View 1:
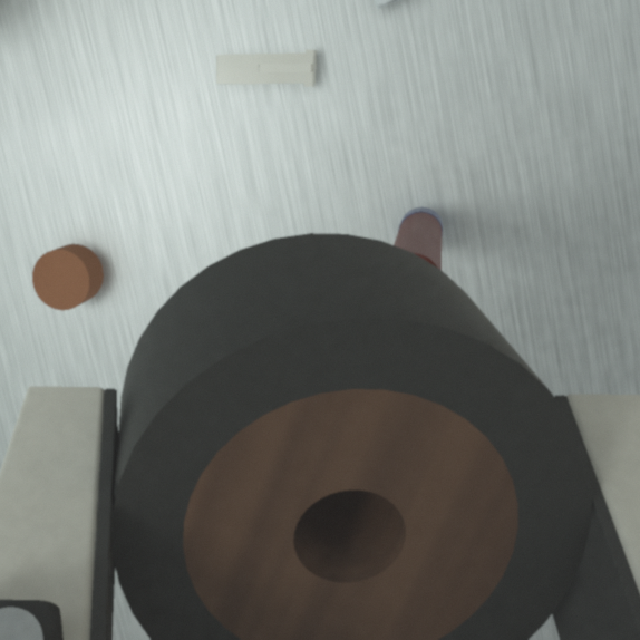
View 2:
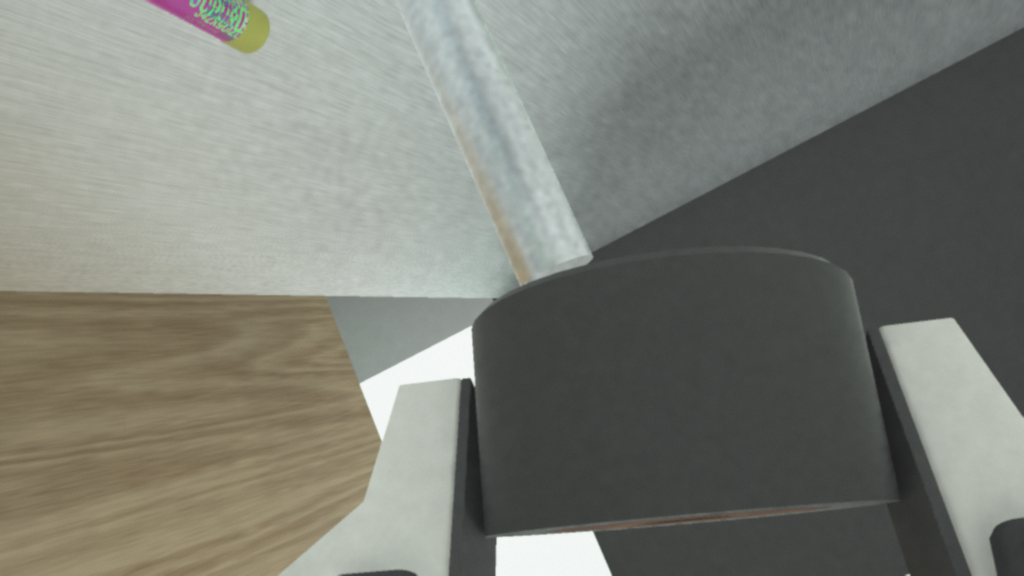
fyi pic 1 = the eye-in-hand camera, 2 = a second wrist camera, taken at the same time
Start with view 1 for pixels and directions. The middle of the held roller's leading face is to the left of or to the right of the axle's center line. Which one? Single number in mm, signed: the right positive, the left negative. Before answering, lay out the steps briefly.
Leading end at (309, 411), axle at (391, 396)
Gap along the axis ≈ 7.6 mm
Pushed straight on, it lands at (319, 388)
Its miss has a component of 70.8 px to the left
Scale that way ≈ 9.95 px/mm
Offset = 70.8 / 9.95 = 7.1 mm
Answer: -7.1
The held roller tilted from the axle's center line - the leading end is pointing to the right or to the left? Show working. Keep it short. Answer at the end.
Leading end at (309, 411)
20 mm back along its center line: (349, 537)
If it were straight, that would be at (273, 492)
The difference has a component of 85.4 px to the right
At about 13.42 px/mm, that's 85.4 / 13.42 = 6.4 mm
Its tail end leans asin(6.4 / 20) = 19° that way, so its leading end points to the left
Answer: left
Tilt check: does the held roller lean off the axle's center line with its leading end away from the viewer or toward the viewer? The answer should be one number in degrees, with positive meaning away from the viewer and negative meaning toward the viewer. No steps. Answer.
-6
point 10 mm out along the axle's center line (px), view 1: (385, 427)
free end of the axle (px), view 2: (557, 272)
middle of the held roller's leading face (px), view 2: (655, 310)
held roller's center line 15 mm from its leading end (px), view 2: (676, 464)
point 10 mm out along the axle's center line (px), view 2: (597, 363)
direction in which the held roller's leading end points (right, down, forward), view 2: [-0.08, -0.95, 0.31]
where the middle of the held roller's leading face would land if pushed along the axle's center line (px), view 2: (623, 242)
